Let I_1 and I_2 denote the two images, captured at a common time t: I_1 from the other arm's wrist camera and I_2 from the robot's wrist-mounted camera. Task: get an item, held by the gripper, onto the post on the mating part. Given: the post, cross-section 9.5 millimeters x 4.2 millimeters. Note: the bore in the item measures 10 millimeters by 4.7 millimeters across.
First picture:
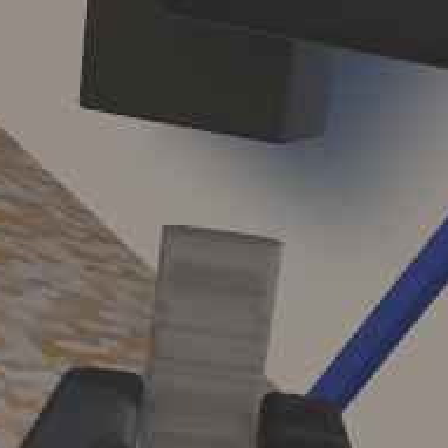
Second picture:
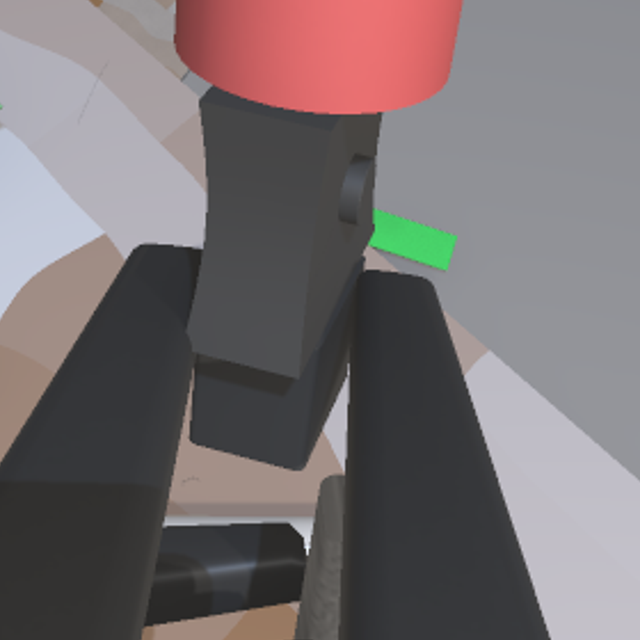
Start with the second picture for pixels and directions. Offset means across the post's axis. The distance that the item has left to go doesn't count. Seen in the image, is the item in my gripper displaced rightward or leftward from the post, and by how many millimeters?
Leftward, 7.8 mm

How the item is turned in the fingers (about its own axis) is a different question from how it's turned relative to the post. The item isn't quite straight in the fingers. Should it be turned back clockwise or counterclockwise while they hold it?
It should be turned back counterclockwise, 13 degrees.

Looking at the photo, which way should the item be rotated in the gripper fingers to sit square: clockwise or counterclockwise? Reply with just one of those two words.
counterclockwise

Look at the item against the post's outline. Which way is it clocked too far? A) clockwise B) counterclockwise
A

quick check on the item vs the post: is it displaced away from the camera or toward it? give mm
away from the camera, 1.1 mm
